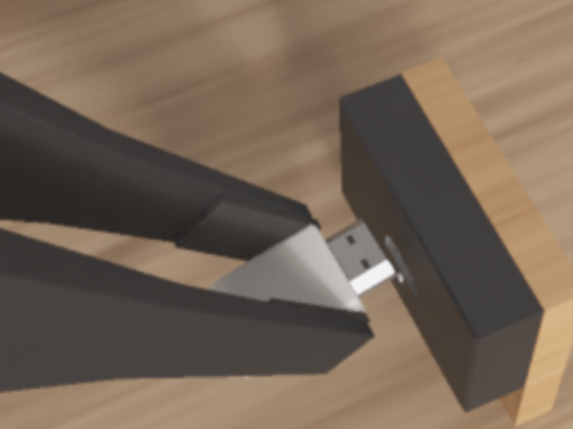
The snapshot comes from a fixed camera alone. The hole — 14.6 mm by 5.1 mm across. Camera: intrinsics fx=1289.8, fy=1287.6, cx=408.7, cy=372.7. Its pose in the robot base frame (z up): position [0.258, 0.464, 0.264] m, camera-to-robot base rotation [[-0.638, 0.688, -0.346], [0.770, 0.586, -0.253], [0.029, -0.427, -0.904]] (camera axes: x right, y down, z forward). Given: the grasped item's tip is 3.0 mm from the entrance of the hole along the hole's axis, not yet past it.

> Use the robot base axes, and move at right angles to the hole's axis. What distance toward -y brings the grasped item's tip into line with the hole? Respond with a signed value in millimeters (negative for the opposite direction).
-4.1
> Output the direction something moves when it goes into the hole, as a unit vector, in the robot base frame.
[-0.91, 0.41, 0.00]
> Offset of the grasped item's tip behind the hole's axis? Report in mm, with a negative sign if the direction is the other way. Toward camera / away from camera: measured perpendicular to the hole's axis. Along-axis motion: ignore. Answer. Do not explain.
-0.6
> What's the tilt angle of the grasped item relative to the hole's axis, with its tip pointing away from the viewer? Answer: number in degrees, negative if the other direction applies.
-11.2
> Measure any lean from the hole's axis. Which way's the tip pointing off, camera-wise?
Toward the camera.
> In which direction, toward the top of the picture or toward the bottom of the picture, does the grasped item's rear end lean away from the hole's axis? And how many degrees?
8.3° down
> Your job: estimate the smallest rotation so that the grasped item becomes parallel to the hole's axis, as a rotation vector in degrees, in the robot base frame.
[-6, -13, -2]
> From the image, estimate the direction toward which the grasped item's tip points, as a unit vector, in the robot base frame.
[-0.90, 0.36, 0.24]
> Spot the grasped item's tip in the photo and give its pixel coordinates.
[378, 245]
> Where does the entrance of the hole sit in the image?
[401, 264]
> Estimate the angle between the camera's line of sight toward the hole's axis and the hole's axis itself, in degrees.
76.2
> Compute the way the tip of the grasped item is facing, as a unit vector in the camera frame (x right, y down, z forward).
[0.86, -0.51, 0.01]
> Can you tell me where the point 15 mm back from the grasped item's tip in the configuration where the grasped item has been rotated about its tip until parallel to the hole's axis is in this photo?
[311, 272]
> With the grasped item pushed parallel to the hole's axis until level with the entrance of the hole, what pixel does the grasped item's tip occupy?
[391, 239]
